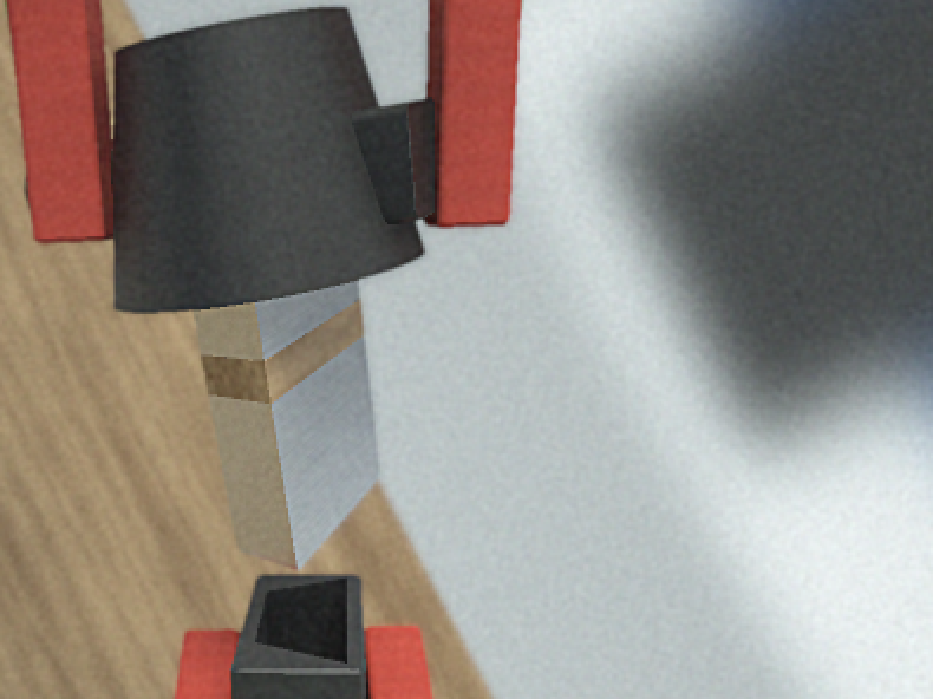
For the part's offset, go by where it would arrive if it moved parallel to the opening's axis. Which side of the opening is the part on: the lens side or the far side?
the far side
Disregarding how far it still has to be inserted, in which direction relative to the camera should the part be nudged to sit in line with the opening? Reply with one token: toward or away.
toward
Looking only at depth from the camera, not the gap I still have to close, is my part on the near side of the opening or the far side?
It's on the far side.
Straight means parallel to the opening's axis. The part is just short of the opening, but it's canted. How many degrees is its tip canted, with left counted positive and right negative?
-8°
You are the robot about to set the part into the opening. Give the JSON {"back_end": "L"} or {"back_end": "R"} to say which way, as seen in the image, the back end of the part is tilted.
{"back_end": "L"}
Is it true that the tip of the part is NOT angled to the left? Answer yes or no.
yes
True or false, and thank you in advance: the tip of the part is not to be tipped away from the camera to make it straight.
True
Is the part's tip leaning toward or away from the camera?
It's leaning away from the camera.
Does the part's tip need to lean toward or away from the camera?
It needs to lean toward the camera.
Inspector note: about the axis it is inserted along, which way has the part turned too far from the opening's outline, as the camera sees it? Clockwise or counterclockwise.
clockwise
